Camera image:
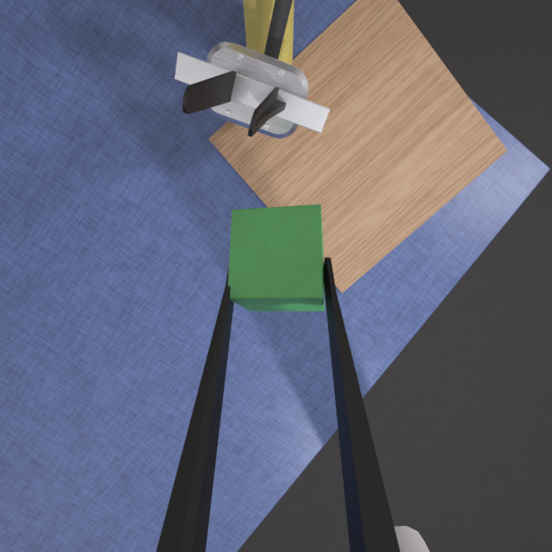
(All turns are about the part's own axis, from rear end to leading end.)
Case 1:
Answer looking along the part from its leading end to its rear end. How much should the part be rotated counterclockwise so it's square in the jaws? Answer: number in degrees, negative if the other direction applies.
10

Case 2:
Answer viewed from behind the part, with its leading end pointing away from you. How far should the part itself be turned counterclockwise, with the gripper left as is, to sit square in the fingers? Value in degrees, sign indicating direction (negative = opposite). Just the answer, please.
-10

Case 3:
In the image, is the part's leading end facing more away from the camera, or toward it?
Away
